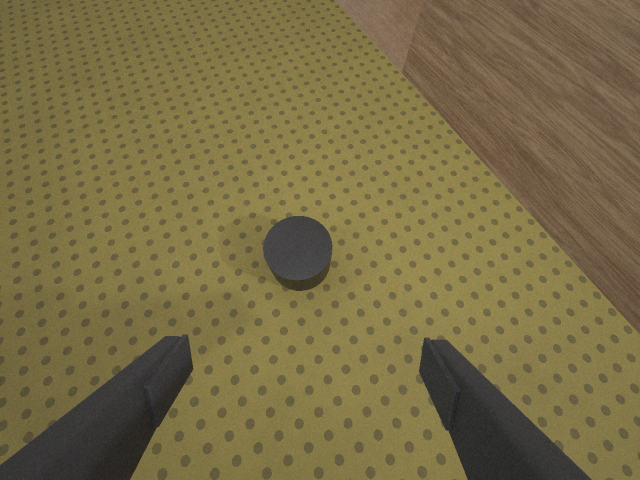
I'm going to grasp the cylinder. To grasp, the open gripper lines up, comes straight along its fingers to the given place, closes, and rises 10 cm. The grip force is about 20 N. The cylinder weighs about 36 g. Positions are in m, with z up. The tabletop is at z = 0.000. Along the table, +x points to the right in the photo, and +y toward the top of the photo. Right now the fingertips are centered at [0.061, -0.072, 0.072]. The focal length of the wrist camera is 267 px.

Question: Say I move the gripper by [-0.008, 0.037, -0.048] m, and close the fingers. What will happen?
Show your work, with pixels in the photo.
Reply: Open fingertips: [225, 283] and [369, 285]
Their height above the table: 0.024 m
Way in: clear.
The fingers overlap it by 0.003 m from their tips.
They meet a corner or a slope.
That's too steep for friction to hold.
Answer: It slips out as the fingers close.
